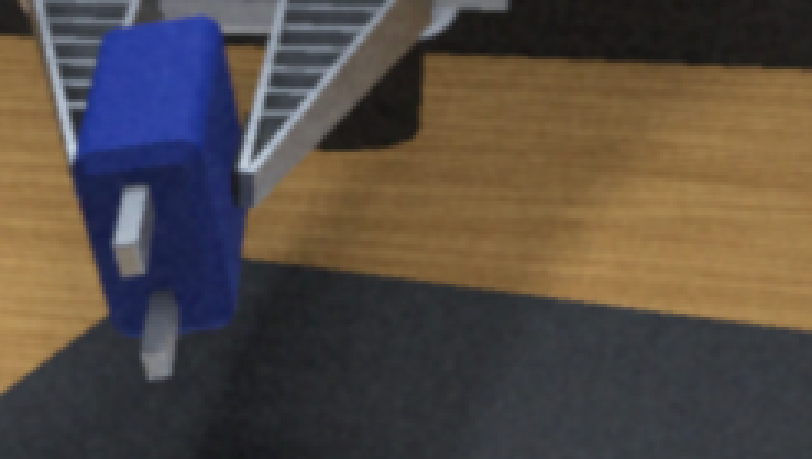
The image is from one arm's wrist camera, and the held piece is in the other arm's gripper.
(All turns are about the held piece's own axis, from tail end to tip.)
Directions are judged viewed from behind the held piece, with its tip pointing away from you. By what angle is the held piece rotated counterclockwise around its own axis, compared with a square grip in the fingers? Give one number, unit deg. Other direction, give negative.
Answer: -9

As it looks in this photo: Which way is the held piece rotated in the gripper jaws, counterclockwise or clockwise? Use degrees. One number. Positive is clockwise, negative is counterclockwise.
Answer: -9

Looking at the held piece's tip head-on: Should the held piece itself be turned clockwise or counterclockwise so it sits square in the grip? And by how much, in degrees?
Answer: Clockwise, 9°

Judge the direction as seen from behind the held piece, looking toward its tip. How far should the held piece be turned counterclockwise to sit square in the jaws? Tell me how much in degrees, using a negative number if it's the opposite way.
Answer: +9

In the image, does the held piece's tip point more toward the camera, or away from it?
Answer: Toward
